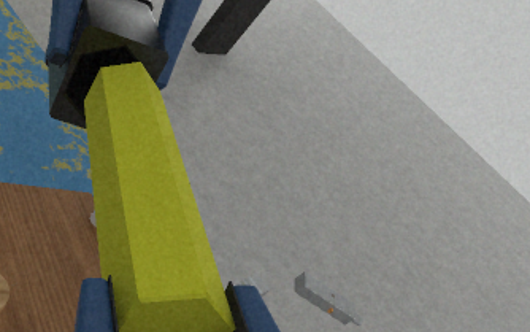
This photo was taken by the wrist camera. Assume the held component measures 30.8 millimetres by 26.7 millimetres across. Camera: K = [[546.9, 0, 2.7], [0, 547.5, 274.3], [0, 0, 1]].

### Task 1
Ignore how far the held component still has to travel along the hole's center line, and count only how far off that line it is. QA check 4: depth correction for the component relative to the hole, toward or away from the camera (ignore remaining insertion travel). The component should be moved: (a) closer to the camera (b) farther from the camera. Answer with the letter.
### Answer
a

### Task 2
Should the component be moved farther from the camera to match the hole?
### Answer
No

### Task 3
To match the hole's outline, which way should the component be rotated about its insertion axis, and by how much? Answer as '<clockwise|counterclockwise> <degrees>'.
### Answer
counterclockwise 2

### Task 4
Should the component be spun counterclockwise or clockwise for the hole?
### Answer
Counterclockwise

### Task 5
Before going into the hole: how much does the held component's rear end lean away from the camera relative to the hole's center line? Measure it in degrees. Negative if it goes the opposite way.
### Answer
-1

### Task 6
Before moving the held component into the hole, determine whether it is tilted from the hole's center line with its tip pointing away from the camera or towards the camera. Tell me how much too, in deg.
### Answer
away, 1°
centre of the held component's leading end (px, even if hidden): [121, 95]
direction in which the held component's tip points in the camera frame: [0.06, -0.70, 0.72]
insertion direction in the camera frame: [0.05, -0.70, 0.71]
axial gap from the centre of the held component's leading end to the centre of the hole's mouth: 1.2 mm
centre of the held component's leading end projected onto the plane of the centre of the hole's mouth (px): [121, 94]
